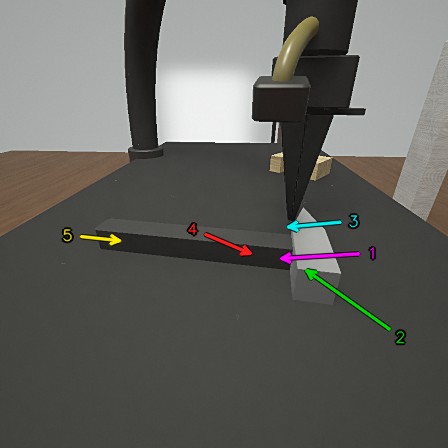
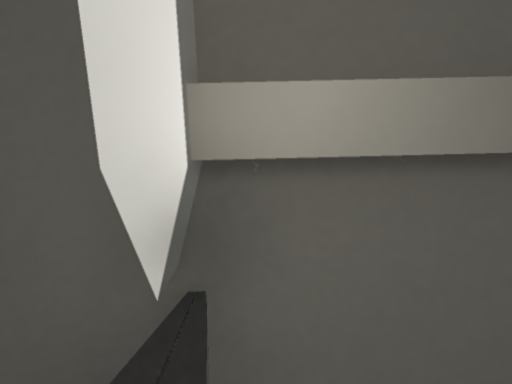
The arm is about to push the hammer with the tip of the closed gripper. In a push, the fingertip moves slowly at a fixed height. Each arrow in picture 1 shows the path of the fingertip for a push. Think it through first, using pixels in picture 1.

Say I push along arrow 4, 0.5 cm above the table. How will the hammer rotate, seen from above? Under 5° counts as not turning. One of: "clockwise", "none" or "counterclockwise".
Center of mass: (295, 251)
Path: (205, 234) to (250, 253)
Looking along the push, its line passes 1.7 cm right of the center of mass.
Pushing on the right turns it counterclockwise.
Answer: counterclockwise
